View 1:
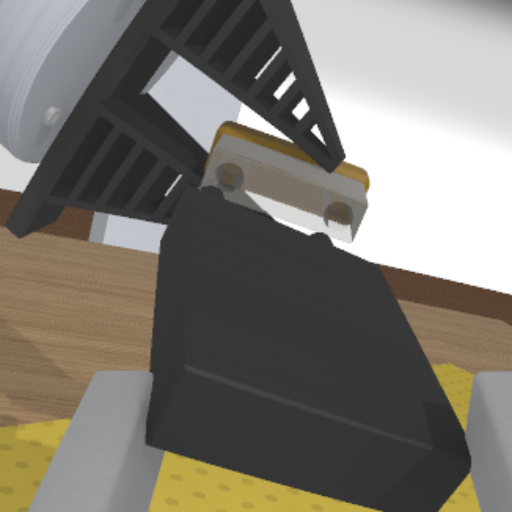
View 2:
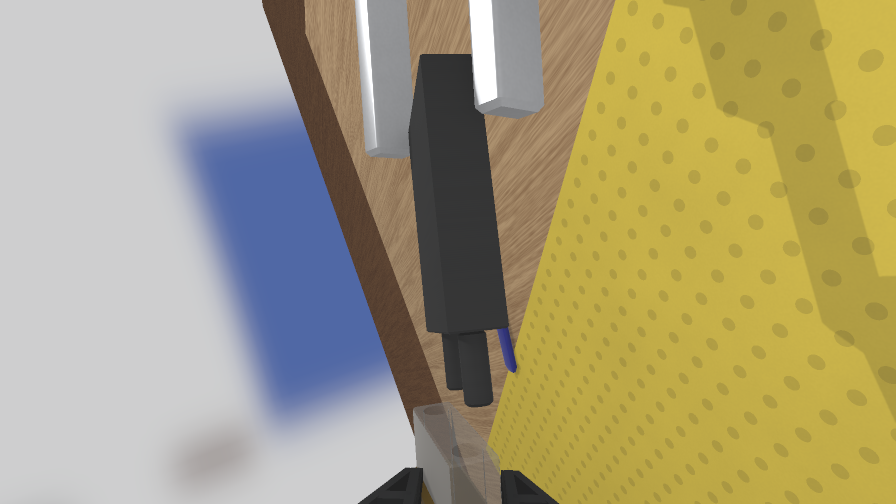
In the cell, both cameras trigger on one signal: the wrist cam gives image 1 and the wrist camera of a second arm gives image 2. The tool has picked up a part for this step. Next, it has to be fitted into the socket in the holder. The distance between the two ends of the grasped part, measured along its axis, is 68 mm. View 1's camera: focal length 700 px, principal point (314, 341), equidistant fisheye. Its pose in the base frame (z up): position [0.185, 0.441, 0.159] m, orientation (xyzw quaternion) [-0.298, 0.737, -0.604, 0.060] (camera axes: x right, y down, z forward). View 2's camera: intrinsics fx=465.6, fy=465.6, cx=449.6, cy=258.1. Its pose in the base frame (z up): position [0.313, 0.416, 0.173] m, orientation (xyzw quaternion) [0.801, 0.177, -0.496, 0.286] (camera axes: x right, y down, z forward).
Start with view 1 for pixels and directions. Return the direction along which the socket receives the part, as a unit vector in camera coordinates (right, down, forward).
[0.00, -0.48, 0.88]
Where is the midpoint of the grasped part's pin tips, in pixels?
(264, 221)
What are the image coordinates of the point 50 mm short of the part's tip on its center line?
(300, 366)
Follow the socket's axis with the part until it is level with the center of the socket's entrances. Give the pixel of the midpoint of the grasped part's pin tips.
(267, 210)
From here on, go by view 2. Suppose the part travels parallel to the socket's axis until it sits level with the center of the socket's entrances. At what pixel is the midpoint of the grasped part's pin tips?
(469, 428)
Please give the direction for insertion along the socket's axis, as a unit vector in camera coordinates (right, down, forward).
[0.06, 1.00, 0.04]
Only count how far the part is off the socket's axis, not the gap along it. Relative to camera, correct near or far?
Far
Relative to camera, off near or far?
Near
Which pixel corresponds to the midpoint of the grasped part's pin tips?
(467, 395)
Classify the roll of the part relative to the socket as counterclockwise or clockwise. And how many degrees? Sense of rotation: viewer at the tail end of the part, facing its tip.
Clockwise, 7°
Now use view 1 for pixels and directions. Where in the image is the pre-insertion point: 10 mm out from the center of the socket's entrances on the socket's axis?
(281, 212)
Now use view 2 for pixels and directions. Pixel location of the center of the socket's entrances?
(449, 428)
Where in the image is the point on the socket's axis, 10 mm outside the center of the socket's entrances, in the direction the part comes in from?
(446, 383)
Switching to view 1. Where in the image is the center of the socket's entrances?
(284, 196)
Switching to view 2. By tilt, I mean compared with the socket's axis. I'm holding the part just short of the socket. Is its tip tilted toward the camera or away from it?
Toward the camera.
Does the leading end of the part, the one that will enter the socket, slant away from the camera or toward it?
toward
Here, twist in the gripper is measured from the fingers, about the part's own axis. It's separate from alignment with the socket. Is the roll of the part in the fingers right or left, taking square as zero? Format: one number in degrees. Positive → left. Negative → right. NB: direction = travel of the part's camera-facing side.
28
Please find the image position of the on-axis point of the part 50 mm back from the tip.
(444, 173)
